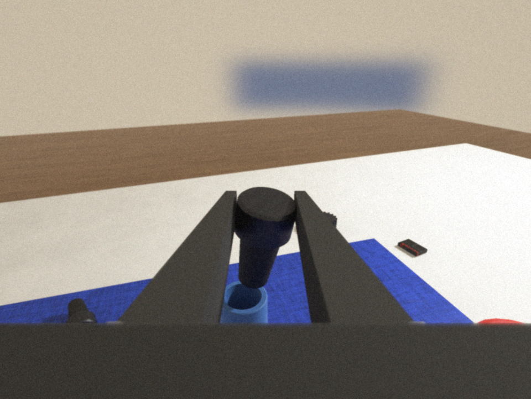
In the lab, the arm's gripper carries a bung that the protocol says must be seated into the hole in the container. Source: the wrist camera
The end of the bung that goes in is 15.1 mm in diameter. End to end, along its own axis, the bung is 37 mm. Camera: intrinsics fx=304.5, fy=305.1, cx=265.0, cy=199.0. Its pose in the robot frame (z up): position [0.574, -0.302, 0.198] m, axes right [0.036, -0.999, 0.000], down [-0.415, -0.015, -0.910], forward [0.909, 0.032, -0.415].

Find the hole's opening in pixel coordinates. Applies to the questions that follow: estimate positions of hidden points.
(243, 295)
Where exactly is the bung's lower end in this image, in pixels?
(253, 277)
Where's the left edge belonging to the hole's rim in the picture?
(224, 296)
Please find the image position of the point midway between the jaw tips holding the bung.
(265, 200)
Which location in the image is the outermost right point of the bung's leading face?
(267, 278)
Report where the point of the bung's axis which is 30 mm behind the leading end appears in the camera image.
(265, 216)
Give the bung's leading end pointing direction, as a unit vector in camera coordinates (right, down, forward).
[-0.16, 0.85, 0.51]
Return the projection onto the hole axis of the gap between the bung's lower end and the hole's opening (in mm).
9.0 mm
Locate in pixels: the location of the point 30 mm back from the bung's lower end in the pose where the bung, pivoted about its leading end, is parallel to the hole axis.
(251, 210)
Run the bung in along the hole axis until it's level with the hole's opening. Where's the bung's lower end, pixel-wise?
(253, 294)
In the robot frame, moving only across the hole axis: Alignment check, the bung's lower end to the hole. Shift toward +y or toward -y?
+y
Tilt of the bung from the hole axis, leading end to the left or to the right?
Left
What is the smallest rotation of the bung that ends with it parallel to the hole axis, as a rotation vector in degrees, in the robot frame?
[-10, 6, 0]
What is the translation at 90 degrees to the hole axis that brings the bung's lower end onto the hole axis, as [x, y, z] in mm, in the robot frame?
[-0.9, 4.2, 0.0]
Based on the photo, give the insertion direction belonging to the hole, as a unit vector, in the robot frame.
[0.00, 0.00, -1.00]
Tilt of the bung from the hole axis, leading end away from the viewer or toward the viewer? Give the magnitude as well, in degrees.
Away, 7.1°
